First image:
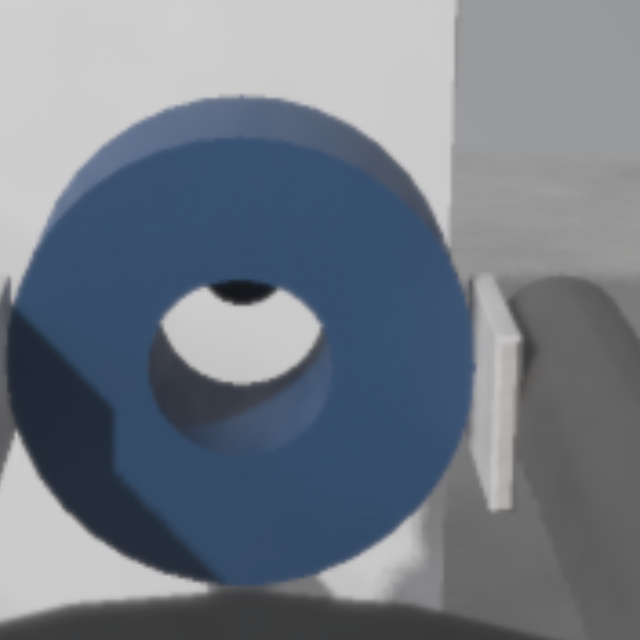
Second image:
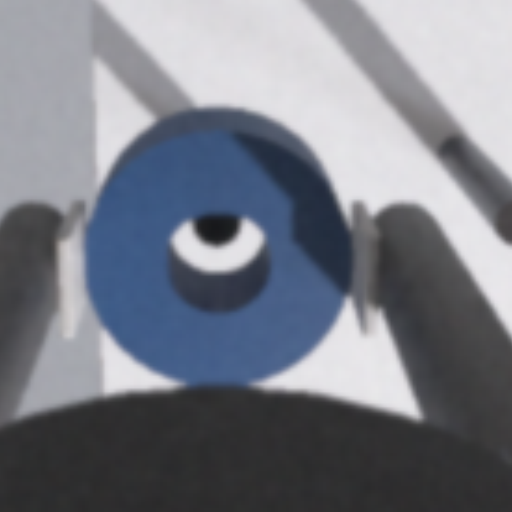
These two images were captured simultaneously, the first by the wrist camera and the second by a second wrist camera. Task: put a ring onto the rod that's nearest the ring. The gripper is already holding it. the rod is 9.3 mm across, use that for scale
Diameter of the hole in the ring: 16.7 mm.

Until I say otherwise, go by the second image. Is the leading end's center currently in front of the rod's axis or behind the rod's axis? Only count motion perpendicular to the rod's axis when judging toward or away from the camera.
in front
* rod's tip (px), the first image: [243, 262]
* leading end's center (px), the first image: [242, 304]
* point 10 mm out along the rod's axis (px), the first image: [242, 288]
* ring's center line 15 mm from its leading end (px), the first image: [240, 347]
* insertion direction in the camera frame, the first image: [0.01, -0.27, 0.96]
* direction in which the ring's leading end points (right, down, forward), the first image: [0.01, -0.27, 0.96]
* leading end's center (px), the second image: [217, 225]
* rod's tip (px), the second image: [216, 223]
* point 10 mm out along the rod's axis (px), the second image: [216, 239]
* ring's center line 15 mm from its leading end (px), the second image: [218, 251]
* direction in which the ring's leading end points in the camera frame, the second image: [0.00, -0.28, 0.96]
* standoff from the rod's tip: 8.8 mm
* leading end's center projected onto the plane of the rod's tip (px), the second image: [217, 212]
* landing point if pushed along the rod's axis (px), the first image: [242, 281]
